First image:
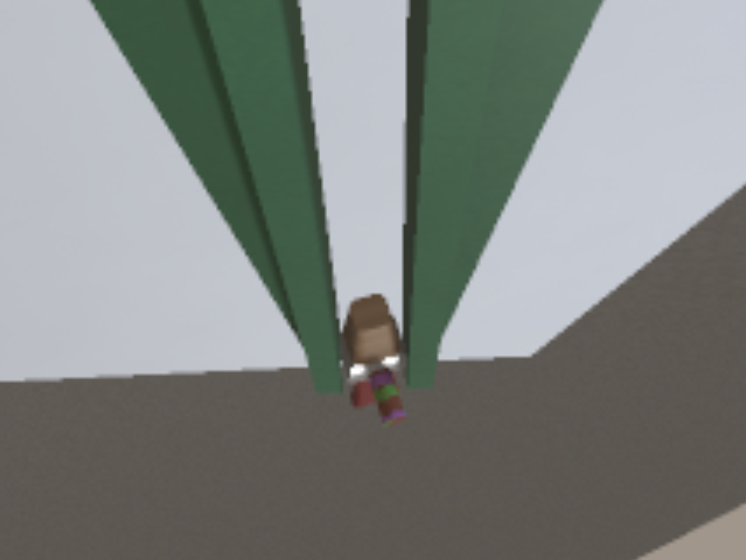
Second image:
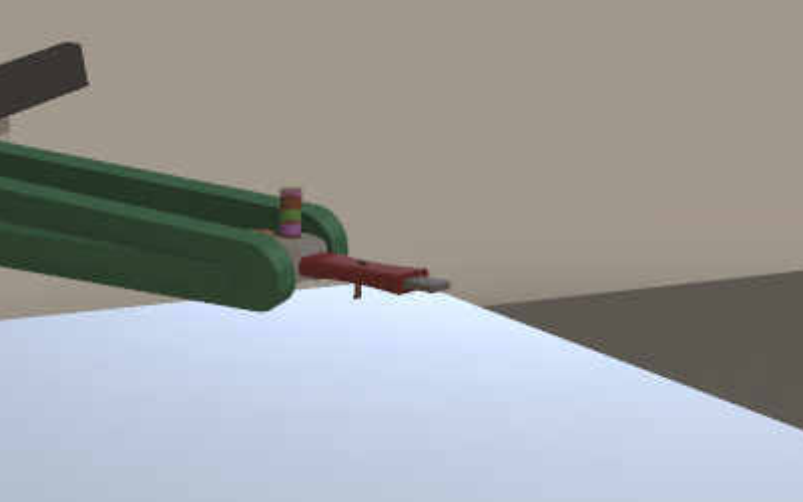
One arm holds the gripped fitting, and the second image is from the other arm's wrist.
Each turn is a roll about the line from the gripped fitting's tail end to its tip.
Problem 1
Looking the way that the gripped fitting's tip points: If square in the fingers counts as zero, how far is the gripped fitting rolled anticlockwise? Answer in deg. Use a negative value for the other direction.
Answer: 14

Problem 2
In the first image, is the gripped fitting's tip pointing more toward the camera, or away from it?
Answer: away

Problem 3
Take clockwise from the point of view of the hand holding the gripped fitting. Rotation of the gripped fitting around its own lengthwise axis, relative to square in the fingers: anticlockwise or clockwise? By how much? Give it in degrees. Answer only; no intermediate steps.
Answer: 14 degrees anticlockwise
